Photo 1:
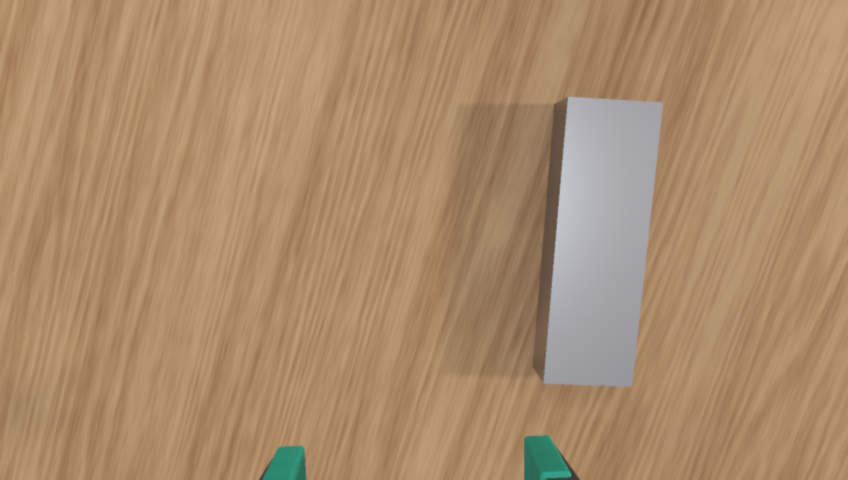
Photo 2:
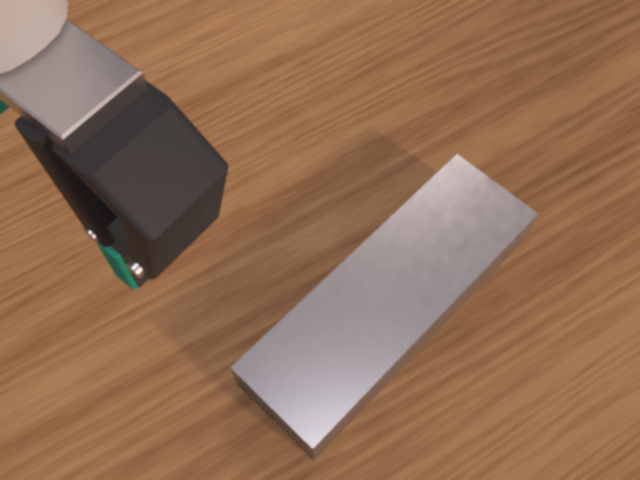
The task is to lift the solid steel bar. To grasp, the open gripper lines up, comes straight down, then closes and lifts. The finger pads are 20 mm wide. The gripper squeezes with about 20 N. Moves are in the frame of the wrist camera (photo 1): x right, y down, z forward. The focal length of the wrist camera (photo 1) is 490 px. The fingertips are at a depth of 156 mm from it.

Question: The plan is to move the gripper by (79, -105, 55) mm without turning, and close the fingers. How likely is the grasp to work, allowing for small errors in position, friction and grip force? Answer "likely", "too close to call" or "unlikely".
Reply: too close to call

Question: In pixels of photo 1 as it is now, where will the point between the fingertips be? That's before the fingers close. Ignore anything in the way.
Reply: (602, 169)

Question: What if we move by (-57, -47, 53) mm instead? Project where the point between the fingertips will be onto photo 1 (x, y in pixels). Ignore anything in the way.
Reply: (284, 303)
